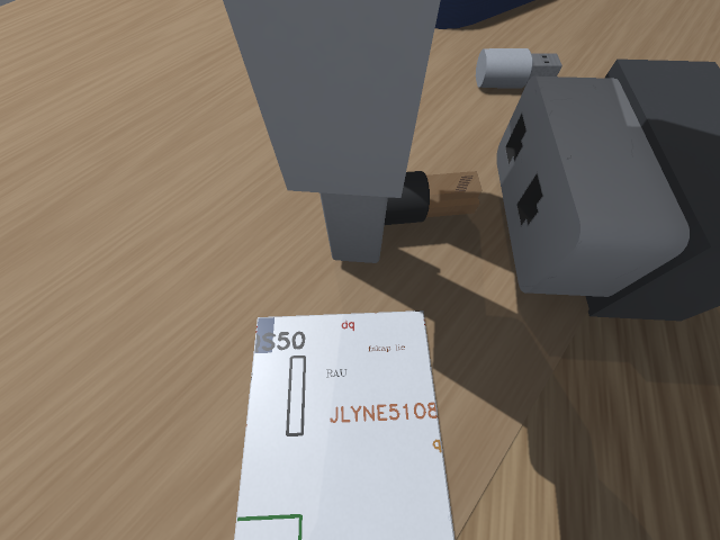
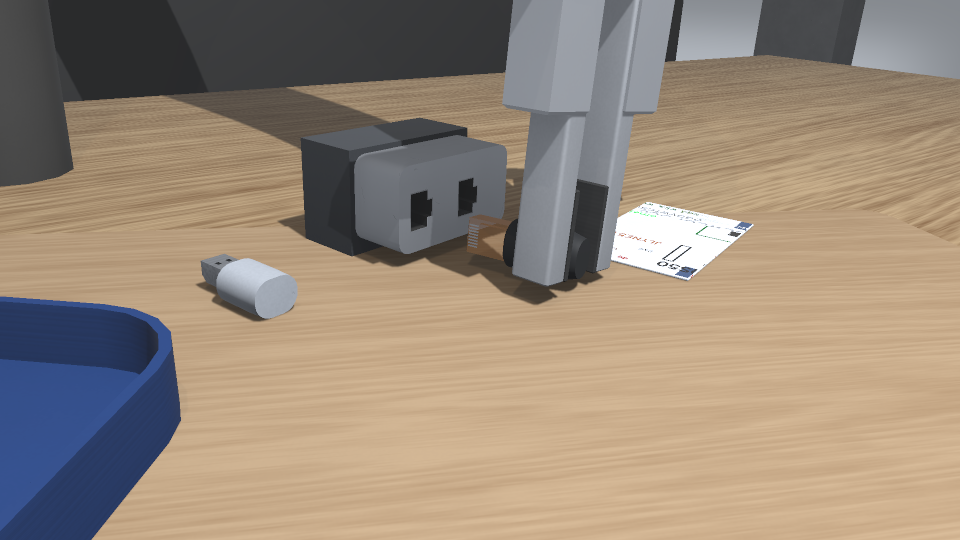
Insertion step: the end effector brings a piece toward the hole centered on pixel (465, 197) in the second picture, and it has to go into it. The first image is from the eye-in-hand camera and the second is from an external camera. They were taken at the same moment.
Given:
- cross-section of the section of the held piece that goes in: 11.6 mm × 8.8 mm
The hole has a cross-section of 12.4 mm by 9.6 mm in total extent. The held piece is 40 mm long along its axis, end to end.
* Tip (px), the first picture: x=473, y=192
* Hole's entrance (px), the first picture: x=528, y=200
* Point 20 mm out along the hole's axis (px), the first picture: x=452, y=197
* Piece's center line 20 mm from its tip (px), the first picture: x=406, y=198
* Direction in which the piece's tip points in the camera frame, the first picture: [0.99, -0.09, 0.04]
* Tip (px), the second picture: x=472, y=232
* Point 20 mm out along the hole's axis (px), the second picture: x=511, y=210
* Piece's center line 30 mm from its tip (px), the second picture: x=554, y=252
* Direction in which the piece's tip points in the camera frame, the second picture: [-0.85, -0.23, 0.47]
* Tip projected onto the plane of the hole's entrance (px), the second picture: x=447, y=224
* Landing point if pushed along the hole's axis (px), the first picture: x=511, y=194

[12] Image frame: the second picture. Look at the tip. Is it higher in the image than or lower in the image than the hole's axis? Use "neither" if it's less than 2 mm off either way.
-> Lower

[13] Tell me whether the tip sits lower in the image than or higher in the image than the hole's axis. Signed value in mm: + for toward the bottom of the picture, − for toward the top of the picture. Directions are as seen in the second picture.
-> 10.7

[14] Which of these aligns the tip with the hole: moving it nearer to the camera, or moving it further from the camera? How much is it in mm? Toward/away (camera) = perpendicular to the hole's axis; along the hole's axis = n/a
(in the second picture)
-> Further, 5.0 mm

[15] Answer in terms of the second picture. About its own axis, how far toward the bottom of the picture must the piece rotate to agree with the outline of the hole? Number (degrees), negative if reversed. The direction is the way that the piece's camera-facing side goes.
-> 6

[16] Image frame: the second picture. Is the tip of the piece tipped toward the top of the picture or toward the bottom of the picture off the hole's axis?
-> Down

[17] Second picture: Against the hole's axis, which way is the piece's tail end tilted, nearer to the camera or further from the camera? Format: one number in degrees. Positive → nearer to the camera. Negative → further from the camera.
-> -8

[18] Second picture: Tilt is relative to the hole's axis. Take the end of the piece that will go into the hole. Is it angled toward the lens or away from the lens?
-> Toward the lens
